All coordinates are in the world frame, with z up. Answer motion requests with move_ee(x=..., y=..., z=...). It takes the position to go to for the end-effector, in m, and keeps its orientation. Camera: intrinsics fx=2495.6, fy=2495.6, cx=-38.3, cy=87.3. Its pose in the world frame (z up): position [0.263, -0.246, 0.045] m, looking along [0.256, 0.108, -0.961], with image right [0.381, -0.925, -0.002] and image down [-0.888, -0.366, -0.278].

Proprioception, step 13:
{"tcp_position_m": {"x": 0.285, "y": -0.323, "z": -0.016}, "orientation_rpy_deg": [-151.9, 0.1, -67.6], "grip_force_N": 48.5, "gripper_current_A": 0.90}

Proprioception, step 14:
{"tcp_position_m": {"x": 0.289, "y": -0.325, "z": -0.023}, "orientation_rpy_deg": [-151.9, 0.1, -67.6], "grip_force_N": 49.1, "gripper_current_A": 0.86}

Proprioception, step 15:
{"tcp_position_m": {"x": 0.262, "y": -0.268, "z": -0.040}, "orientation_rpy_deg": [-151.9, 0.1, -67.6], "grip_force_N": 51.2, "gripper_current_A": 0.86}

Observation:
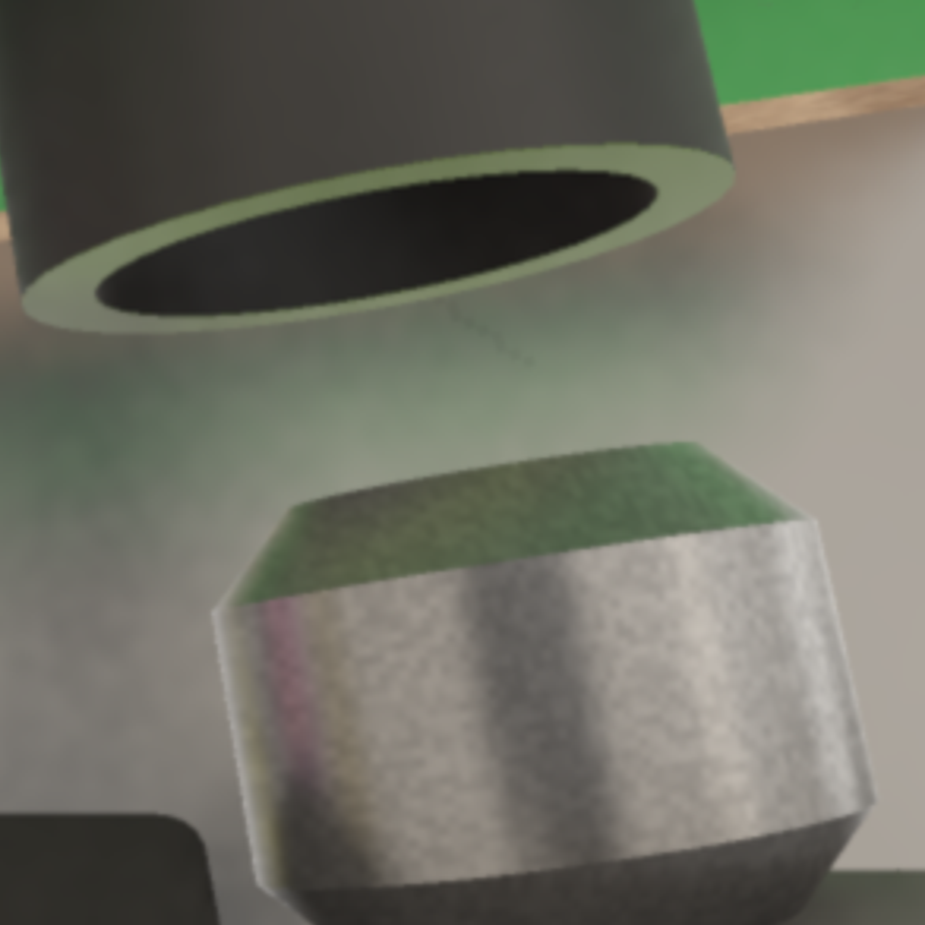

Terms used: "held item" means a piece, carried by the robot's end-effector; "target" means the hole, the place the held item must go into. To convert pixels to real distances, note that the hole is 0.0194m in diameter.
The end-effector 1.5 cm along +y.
move_ee(x=0.262, y=-0.253, z=-0.040)

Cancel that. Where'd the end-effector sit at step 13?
{"x": 0.285, "y": -0.323, "z": -0.016}
